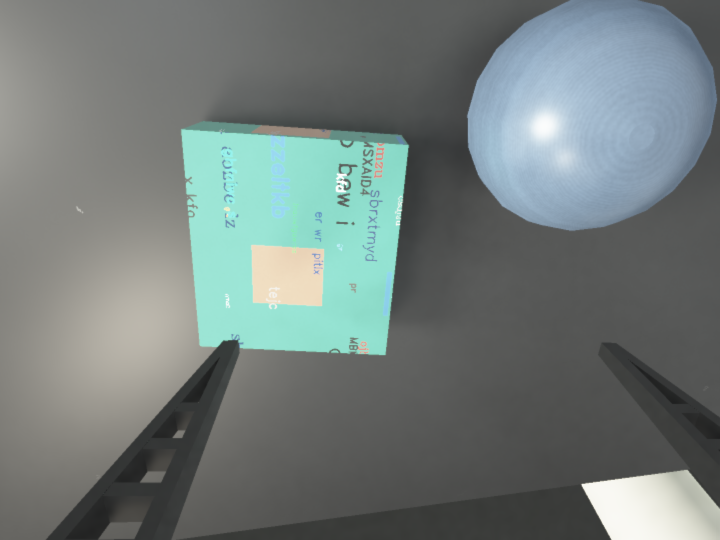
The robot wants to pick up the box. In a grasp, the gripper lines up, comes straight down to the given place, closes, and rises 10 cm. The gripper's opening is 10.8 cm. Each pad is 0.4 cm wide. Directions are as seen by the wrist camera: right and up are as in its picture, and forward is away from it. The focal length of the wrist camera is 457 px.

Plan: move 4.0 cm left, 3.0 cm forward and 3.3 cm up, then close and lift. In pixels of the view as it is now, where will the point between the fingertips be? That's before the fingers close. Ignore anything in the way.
(301, 243)

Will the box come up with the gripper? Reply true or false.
true
